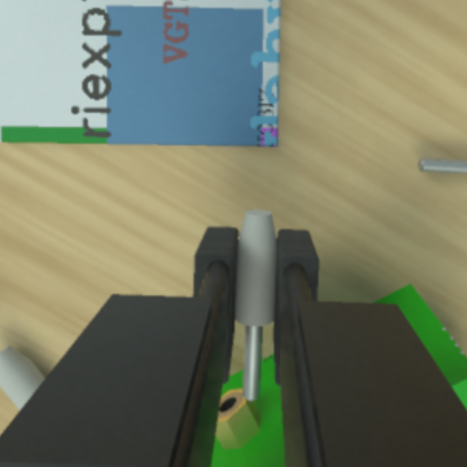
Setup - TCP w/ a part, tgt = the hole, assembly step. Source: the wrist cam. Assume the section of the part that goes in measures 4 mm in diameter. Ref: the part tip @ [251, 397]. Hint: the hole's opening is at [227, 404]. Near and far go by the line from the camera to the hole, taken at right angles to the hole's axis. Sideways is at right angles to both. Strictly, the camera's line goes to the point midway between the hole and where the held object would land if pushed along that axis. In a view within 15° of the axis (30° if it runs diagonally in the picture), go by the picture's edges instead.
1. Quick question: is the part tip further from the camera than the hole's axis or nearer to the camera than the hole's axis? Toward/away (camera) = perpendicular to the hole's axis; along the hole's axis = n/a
Nearer
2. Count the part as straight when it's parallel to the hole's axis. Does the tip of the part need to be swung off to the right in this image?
Yes.
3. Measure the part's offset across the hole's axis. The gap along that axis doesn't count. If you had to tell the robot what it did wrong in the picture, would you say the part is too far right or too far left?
I'd say it's too far right.
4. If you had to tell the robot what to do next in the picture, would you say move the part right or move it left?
I'd say move it left.
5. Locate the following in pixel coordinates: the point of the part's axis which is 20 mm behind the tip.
[254, 308]
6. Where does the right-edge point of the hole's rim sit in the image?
[236, 398]
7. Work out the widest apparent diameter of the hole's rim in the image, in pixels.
21 px
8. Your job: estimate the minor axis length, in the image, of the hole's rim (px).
10 px
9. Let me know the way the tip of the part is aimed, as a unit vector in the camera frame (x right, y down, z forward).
[-0.04, 1.00, 0.04]
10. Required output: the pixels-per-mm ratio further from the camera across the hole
2.3
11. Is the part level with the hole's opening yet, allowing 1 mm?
Yes
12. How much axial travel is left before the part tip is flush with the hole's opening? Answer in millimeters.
0.8 mm
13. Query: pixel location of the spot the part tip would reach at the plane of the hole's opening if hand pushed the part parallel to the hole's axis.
[252, 400]
